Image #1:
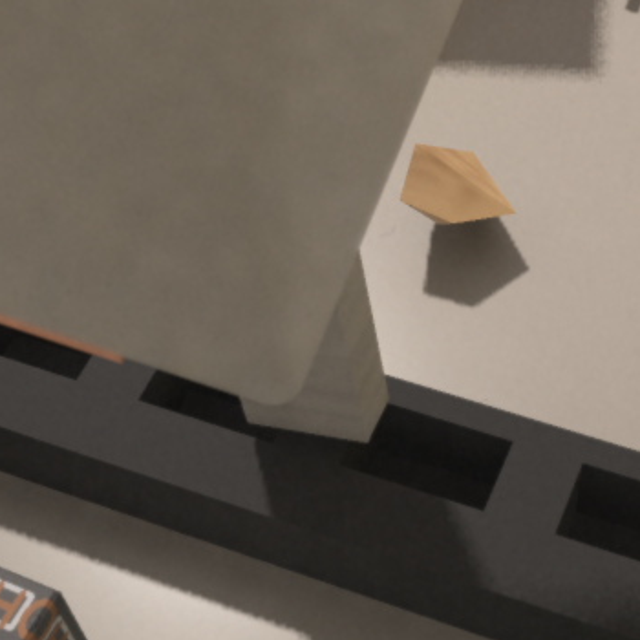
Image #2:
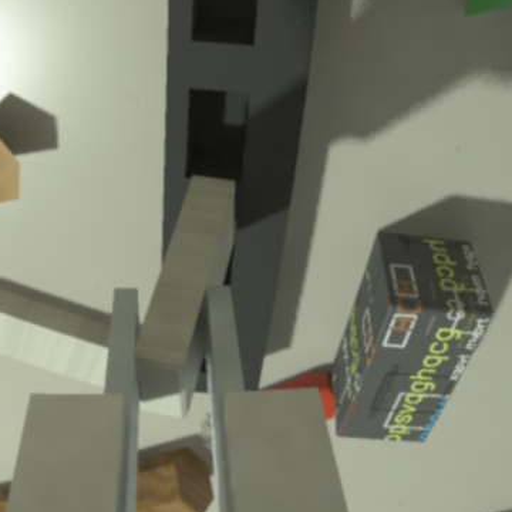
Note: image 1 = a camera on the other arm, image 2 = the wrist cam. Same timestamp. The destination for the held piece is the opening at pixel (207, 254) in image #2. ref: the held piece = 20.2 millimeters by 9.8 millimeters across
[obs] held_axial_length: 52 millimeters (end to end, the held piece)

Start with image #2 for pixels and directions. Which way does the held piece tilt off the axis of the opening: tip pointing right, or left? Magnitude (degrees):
7 degrees right

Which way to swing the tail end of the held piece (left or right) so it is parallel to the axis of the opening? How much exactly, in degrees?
7 degrees right

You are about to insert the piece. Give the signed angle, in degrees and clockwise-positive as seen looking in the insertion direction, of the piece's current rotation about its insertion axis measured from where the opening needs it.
-3°

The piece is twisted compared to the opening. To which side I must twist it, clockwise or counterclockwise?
Clockwise

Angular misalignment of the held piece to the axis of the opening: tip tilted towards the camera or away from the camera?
Towards

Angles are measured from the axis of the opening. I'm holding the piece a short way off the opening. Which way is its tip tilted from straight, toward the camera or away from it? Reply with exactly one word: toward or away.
toward

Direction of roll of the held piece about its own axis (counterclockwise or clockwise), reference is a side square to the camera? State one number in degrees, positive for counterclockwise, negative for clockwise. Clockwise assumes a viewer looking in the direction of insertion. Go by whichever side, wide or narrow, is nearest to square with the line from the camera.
12

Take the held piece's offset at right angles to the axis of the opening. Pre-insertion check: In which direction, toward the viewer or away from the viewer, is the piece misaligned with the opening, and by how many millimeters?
Toward the viewer, 17.7 mm

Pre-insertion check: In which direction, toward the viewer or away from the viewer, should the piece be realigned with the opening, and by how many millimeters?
Away from the viewer, 17.7 mm
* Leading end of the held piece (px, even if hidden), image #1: (319, 414)
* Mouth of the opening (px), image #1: (222, 389)
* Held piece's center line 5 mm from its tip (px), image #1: (313, 391)
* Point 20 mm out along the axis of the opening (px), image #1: (202, 310)
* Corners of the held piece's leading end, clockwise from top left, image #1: (276, 388), (382, 405), (364, 441), (256, 423)
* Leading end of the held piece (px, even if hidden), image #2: (214, 206)
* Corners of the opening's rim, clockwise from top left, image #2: (183, 215), (237, 220), (230, 290), (179, 286)
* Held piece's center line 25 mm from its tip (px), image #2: (191, 287)
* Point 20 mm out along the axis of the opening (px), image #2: (201, 309)
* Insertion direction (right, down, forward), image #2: [0.13, -0.53, 0.84]
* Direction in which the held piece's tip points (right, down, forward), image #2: [0.26, -0.64, 0.72]
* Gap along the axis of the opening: 3.0 mm
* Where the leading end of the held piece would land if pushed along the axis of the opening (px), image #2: (215, 199)
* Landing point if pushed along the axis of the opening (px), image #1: (321, 424)

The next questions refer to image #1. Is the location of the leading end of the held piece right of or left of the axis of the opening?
Right

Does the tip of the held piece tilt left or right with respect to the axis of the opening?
Right

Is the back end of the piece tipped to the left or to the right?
left
